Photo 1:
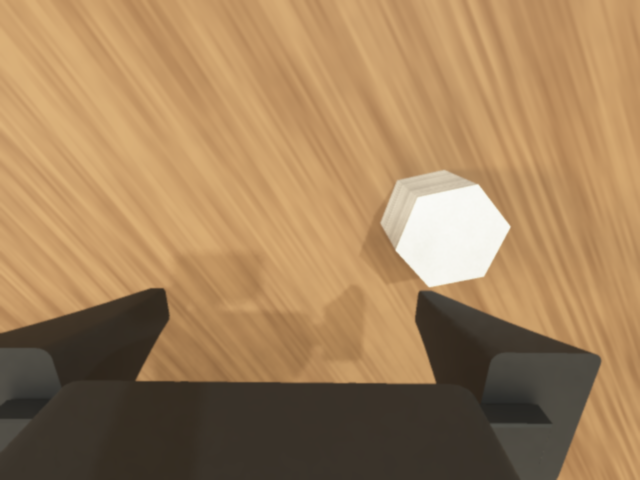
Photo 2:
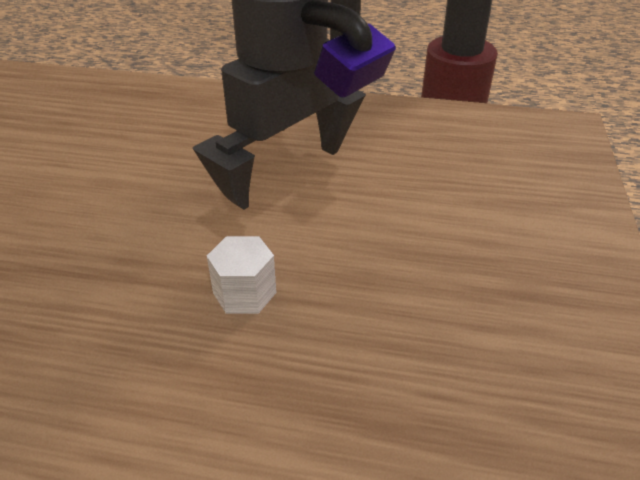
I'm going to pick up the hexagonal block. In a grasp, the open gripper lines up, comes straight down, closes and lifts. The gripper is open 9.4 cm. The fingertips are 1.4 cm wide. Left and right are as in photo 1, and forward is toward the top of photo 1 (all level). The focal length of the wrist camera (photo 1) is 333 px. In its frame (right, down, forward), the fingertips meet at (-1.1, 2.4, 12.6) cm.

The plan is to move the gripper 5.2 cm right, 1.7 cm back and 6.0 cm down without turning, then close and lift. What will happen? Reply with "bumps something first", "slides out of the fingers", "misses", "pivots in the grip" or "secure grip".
slides out of the fingers

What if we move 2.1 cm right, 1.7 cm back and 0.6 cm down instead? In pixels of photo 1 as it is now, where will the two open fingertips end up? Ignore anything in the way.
(230, 332) and (459, 334)
